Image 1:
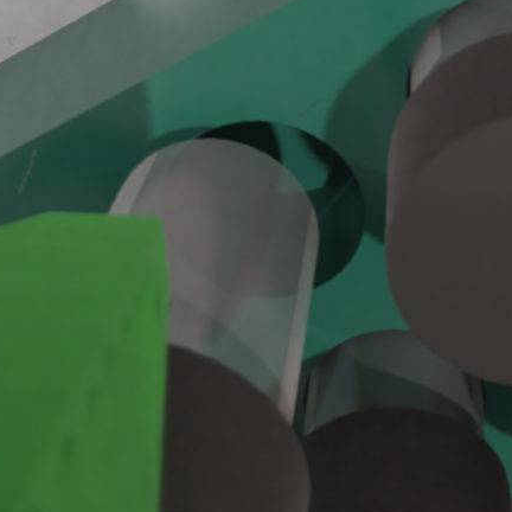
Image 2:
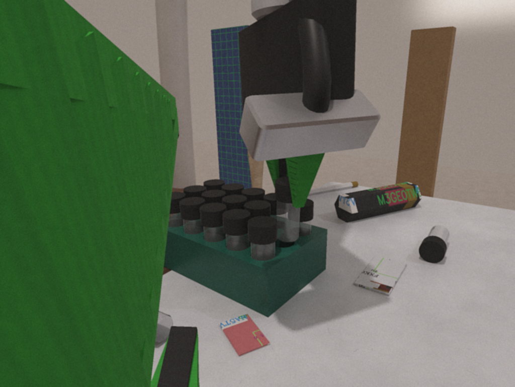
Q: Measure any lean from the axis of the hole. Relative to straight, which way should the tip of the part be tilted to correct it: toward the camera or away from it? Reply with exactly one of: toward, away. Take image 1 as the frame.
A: toward
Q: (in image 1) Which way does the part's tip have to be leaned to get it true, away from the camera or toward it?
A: Toward
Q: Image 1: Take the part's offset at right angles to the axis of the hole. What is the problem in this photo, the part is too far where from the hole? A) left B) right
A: A
